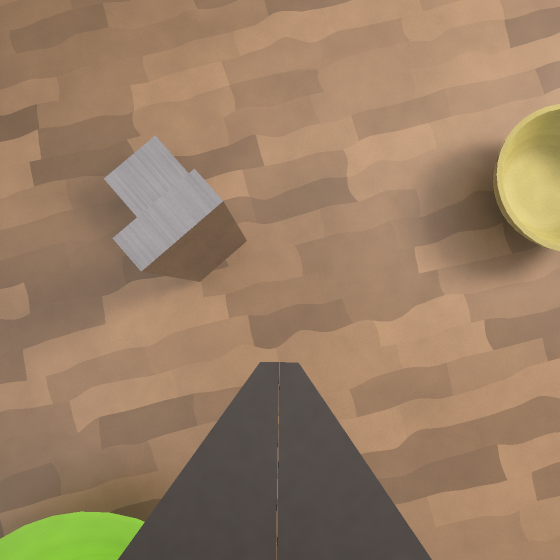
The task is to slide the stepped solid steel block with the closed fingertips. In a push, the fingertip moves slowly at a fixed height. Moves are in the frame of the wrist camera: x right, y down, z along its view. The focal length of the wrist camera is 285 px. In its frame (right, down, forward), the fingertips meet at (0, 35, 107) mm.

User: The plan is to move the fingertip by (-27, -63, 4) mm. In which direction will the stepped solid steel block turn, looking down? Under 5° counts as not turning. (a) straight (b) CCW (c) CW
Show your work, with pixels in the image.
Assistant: The push goes from (279, 373) to (208, 207).
In the image, it goes mostly up.
The center of mass is at (183, 220). Projected to the push's height, it's at (145, 190).
The push's line passes right of the center of mass.
Pushing up, right of the center of mass, turns it counterclockwise.
Answer: b

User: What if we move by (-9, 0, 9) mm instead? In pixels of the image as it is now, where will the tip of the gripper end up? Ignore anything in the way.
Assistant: (257, 366)

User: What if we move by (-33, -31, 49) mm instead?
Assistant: (218, 286)
